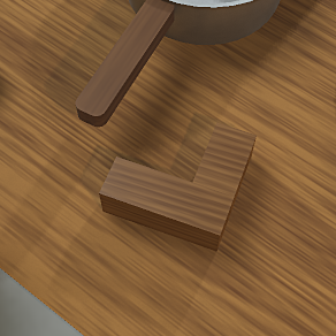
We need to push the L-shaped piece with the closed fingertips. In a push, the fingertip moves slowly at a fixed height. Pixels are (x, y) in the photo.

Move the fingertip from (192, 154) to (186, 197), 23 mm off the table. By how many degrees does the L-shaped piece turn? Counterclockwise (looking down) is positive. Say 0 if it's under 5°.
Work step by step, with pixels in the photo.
In the photo, it goes mostly down.
The center of mass is at (188, 190). Projected to the push's height, it's at (188, 185).
The push's line passes through the center of mass.
Pushing down, through the center of mass, slides it with almost no turn.
Answer: 0
